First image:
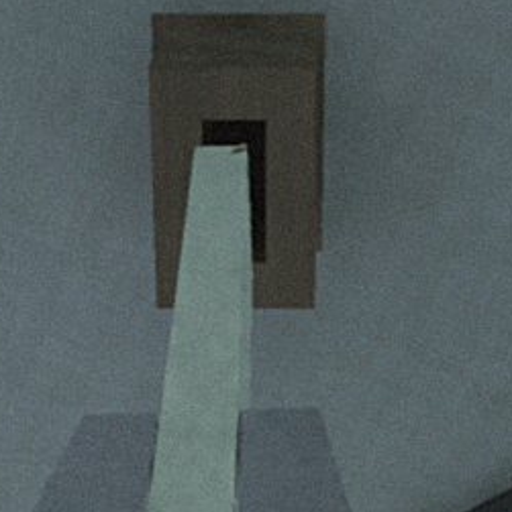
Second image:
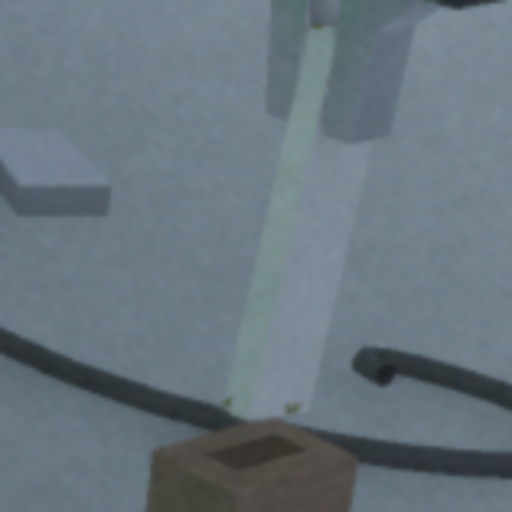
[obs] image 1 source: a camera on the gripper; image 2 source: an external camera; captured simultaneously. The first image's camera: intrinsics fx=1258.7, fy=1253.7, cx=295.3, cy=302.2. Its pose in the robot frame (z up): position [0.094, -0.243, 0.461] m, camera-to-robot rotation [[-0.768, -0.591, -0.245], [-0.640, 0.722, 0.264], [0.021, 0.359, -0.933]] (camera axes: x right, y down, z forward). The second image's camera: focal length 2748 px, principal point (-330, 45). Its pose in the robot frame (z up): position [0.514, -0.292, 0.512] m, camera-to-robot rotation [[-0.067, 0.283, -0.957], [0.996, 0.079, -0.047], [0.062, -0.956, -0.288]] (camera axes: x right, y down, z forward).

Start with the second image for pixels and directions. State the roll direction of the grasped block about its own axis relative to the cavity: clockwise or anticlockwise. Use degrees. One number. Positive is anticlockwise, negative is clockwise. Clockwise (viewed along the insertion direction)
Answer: +2

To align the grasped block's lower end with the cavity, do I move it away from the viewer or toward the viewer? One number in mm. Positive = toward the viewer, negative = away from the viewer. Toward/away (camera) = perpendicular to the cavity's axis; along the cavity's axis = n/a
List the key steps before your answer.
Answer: The second image: tip at (264, 414), cavity at (256, 452)
The first image: tip at (224, 209), cavity at (234, 193)
Let g be the gap along the axis, d the offset away from the second image's camera, and s the offset to the right in the second image
s ≈ 0.6 mm
In the second image it looks 6.6 mm out along the axis: 0.92 g + 0.4 d = 6.6
In the first image it looks -1.0 mm across the axis (right is positive): 0.71 d - 0.7 s = -1.0
Solving: g = 7.5 mm, d = -0.8 mm
=> -0.8

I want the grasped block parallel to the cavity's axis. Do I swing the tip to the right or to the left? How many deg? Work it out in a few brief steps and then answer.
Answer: Tip at (264, 414)
30 mm back along its center line: (303, 248)
If it were straight, that would be at (286, 250)
The difference has a component of 16.8 px to the right
At about 6.05 px/mm, that's 16.8 / 6.05 = 2.8 mm
Its rear end leans asin(2.8 / 30) = 5° that way, so its tip points to the left
=> 5° right

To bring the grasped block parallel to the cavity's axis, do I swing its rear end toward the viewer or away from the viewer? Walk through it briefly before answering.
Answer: If it were straight, the grasped block would be seen about 67° from end-on
It's seen about 74° from end-on
Its rear end leans 74 - 67 = 7° away from the viewer, so its tip points toward the viewer
=> toward
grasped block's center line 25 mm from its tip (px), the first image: (217, 317)
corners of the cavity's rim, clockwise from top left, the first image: (201, 119), (265, 119), (266, 263), (204, 263)
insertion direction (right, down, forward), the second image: [-0.06, 0.96, 0.29]
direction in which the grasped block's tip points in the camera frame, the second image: [-0.18, 0.96, 0.20]
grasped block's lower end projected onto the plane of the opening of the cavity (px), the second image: (259, 454)
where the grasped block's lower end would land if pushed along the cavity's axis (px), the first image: (226, 191)
